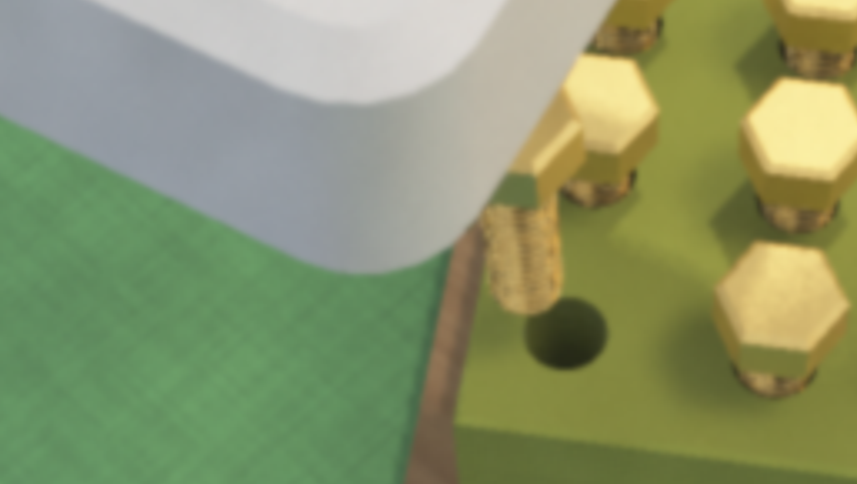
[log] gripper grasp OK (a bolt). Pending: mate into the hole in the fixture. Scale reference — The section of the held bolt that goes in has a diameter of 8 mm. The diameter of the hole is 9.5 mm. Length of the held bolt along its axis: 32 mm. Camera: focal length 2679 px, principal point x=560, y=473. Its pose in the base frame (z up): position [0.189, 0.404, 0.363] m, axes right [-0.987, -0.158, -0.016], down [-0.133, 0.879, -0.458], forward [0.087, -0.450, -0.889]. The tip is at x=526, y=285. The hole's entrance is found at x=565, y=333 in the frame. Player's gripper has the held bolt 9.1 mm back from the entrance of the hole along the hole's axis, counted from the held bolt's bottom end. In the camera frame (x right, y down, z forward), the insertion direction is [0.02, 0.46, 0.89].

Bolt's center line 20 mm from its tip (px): x=516, y=182

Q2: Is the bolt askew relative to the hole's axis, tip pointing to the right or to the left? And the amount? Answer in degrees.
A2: Right, 1°

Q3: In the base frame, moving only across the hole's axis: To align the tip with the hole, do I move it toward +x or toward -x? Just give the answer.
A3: -x
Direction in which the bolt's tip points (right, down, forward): [0.04, 0.46, 0.89]

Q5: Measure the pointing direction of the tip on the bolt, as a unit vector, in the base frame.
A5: [-0.02, 0.00, -1.00]
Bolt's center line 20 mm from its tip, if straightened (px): x=520, y=182
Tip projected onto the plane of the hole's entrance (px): x=528, y=327
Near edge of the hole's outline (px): x=567, y=370
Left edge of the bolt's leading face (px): x=490, y=287
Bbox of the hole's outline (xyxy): [522, 296, 608, 370]

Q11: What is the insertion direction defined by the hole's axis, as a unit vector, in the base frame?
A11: [0.00, 0.00, -1.00]

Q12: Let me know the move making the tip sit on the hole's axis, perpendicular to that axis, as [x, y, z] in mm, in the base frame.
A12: [-4.2, 0.0, 0.0]
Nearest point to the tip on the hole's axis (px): x=564, y=290

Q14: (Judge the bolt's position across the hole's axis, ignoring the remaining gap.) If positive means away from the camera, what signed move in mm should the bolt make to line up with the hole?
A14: -1 mm

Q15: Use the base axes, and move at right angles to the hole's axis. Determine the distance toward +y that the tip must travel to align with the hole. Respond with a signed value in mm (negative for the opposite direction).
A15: 0
